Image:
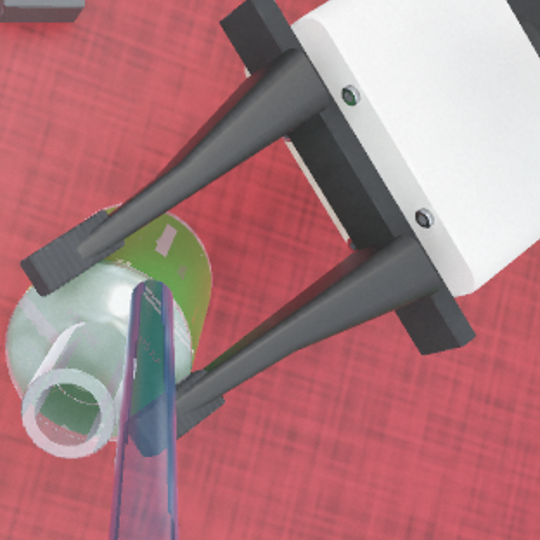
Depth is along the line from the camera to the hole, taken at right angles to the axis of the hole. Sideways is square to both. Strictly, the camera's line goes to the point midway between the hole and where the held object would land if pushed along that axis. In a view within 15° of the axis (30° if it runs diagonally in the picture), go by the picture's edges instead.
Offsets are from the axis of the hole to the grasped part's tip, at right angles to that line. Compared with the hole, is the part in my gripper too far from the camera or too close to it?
It's too close to the camera.

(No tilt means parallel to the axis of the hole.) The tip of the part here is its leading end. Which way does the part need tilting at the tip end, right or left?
Right

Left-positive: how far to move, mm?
5.4 mm

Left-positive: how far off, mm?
-5.4 mm
